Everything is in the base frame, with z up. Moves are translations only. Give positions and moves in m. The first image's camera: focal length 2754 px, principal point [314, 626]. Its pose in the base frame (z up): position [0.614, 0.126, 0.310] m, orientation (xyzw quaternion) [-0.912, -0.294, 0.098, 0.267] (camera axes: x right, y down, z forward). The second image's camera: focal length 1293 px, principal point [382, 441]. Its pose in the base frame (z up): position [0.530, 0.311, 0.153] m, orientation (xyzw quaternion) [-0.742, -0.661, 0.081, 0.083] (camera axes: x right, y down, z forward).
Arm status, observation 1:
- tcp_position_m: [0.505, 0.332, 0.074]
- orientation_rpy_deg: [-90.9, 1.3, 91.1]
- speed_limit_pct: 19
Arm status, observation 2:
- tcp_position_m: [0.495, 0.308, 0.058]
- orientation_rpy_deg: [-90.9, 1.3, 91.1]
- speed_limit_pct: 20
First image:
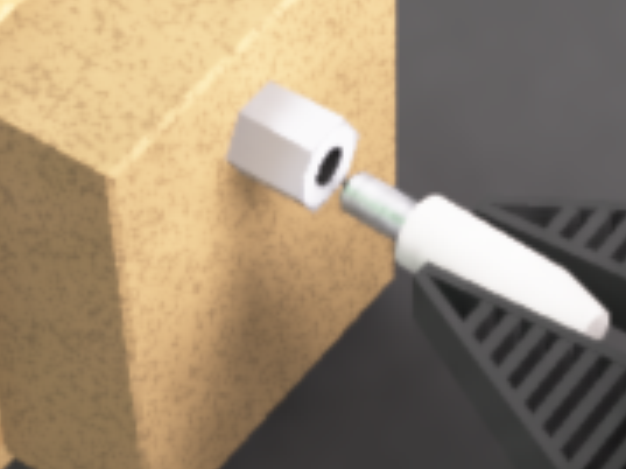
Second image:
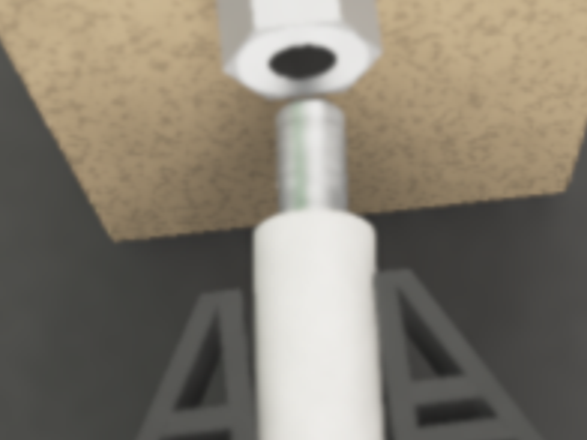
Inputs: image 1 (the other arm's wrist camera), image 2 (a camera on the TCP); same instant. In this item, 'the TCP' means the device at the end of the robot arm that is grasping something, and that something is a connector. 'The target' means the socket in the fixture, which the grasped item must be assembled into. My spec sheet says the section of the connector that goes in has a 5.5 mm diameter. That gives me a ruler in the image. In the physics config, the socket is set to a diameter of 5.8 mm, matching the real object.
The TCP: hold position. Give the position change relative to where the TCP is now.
[0.000, 0.000, 0.000]

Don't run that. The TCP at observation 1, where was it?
[0.505, 0.332, 0.074]

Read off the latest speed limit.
20%
